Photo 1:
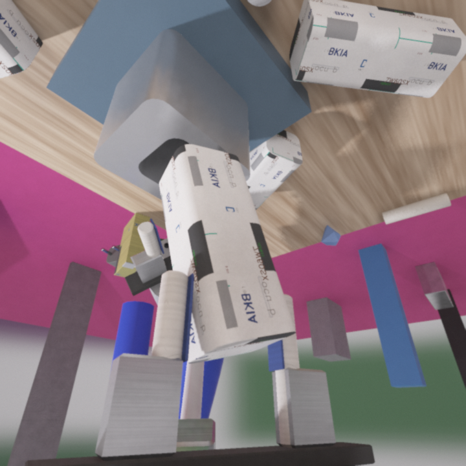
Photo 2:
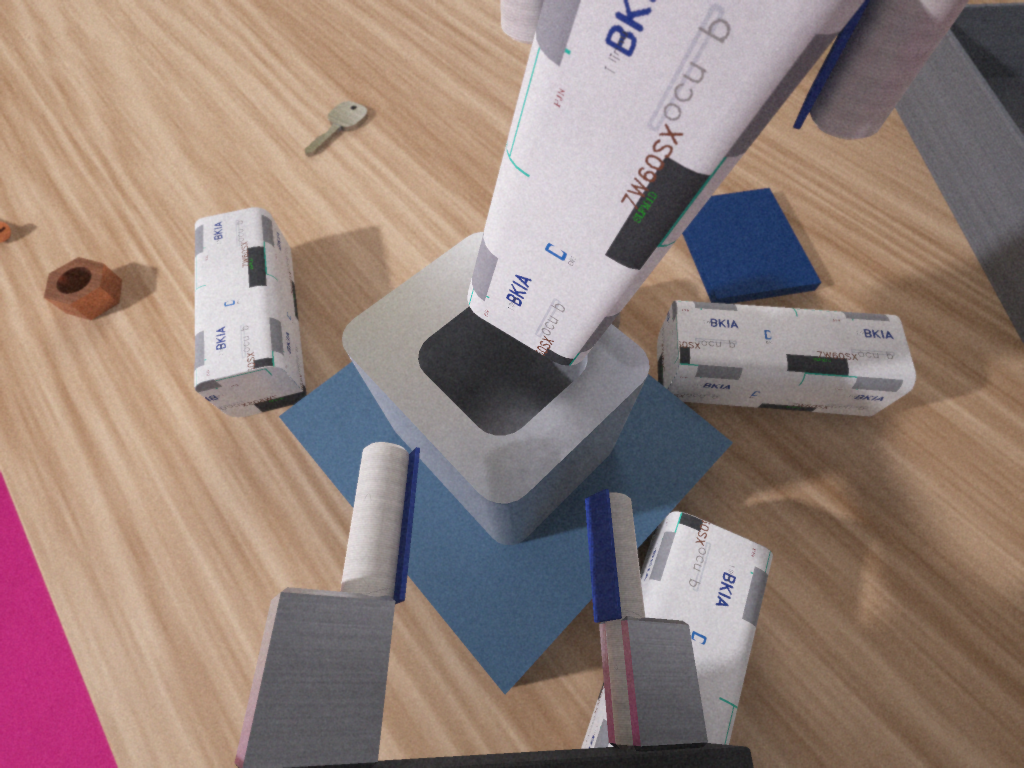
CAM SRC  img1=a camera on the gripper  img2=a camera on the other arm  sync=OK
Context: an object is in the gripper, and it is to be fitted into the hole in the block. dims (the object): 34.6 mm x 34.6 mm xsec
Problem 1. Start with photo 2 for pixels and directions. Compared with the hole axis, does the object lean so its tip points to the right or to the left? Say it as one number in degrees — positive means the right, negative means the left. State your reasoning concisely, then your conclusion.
Tip at x=546, y=293
50 mm back along its center line: x=624, y=139
If it were straight, that would be at x=557, y=124
The difference has a component of 66.9 px to the right
At about 5.57 px/mm, that's 66.9 / 5.57 = 12.0 mm
Its rear end leans asin(12.0 / 50) = 14° that way, so its tip points to the left
Answer: -14
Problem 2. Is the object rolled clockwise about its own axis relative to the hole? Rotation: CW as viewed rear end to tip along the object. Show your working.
Across its tip, its midline runs from x=491, y=260 to x=602, y=326
Matched to the hole, that would run from x=503, y=248 to x=591, y=339
So it's rolled about 18° anticlockwise
Answer: No
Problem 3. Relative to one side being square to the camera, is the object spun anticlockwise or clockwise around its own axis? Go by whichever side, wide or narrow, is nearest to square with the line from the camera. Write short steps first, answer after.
Across its tip, its midline runs from x=491, y=260 to x=602, y=326
Square to the camera, that would run from x=488, y=263 to x=603, y=322
So it's rolled about 5° clockwise
Answer: Clockwise
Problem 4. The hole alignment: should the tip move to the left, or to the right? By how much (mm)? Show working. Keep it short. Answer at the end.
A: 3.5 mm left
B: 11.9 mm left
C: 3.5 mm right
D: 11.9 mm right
Tip at x=546, y=293, hole at x=502, y=356
Gap along the axis ≈ 12.4 mm
Pushed straight in, it lands at x=544, y=319
Its miss has a component of 41.9 px to the right
Scale that way ≈ 3.53 px/mm
Offset = 41.9 / 3.53 = 11.9 mm
Answer: B
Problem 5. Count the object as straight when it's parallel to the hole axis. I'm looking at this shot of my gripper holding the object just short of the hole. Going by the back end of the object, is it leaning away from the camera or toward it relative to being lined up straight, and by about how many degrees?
Toward the camera, 2°
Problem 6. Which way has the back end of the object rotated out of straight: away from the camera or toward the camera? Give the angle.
Toward the camera, 2°
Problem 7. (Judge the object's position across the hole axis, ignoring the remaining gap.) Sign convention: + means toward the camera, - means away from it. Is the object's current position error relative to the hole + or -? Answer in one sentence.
The error is -.
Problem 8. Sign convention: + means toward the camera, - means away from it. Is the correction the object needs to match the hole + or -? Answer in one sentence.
The correction is +.
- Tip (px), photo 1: x=198, y=172
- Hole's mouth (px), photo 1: x=180, y=170
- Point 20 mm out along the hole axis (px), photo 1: x=177, y=198
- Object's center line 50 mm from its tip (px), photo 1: x=220, y=259
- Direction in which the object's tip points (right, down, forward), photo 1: [-0.24, -0.86, 0.46]
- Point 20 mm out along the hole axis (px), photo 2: x=499, y=315
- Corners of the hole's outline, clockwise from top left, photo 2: x=406, y=355, x=505, y=278, x=600, y=357, x=499, y=448
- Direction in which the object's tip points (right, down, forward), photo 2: [-0.22, 0.40, 0.89]
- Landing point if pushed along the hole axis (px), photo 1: x=200, y=155
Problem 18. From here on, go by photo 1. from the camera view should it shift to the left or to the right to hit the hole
to the left
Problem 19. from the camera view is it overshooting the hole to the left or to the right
to the right
